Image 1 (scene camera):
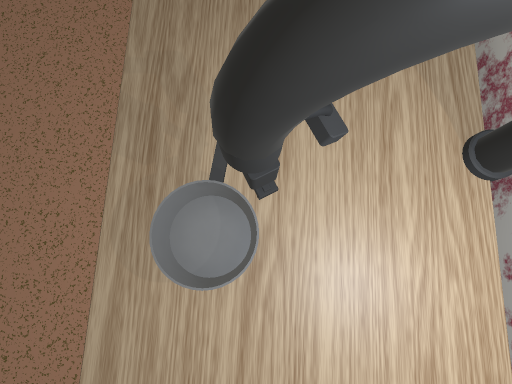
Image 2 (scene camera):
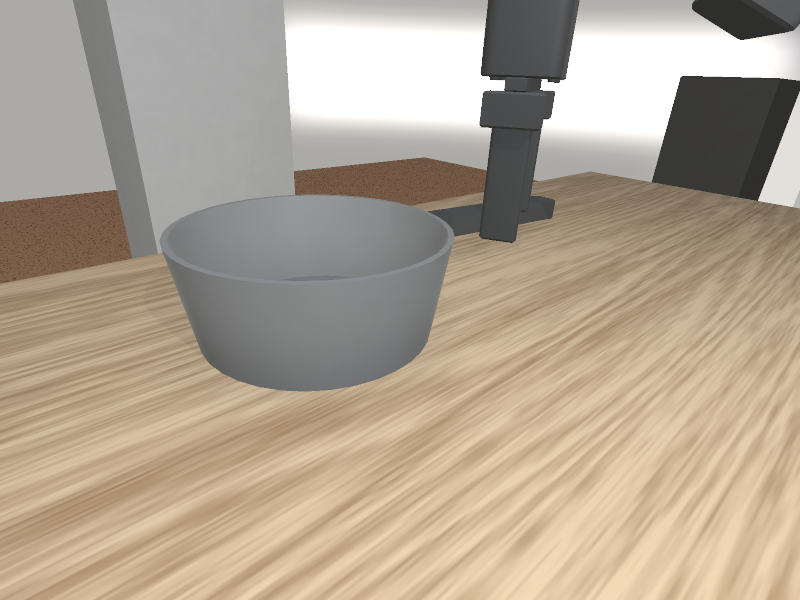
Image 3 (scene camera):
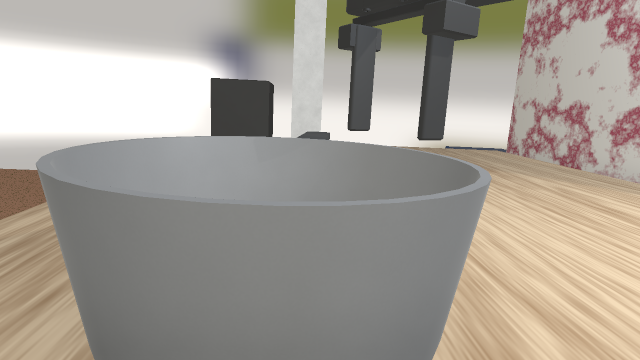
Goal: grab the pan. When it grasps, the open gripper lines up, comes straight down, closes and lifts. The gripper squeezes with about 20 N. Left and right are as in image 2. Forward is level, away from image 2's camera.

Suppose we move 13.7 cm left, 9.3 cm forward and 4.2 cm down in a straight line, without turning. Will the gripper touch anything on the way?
Yes.
